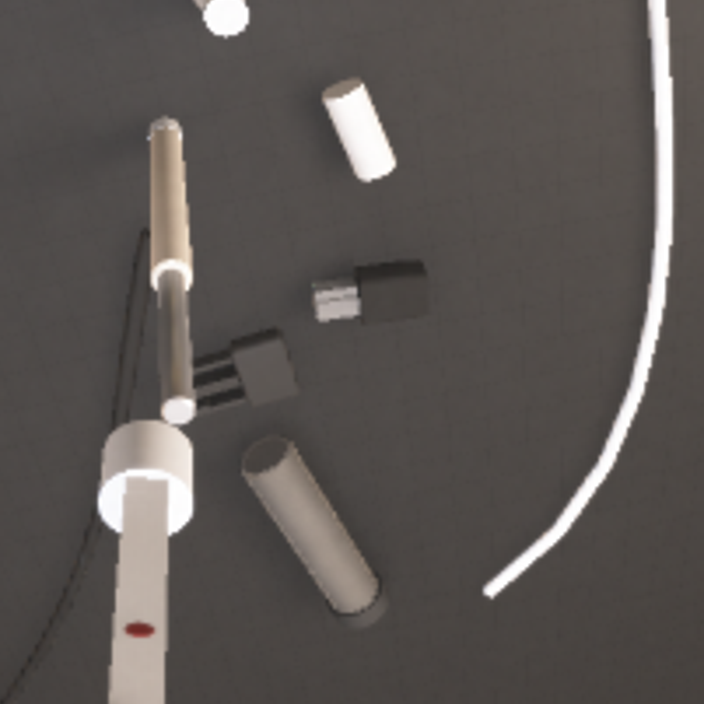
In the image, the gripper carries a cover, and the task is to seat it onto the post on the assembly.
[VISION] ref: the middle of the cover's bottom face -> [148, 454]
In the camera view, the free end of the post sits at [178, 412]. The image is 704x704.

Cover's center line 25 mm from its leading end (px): [143, 547]
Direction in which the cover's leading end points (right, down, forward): [-0.03, -0.66, 0.75]
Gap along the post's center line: 9 mm
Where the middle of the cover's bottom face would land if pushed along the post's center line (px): [147, 424]
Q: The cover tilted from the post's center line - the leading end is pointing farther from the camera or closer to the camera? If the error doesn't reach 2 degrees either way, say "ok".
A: ok
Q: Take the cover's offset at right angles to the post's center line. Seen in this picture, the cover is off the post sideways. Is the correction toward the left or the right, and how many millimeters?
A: Toward the right, 6 mm
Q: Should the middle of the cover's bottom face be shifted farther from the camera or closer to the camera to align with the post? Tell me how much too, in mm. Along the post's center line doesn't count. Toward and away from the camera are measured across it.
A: 3 mm closer
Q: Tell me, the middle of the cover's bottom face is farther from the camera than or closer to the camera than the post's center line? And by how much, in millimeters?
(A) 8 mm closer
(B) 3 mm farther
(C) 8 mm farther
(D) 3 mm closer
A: B
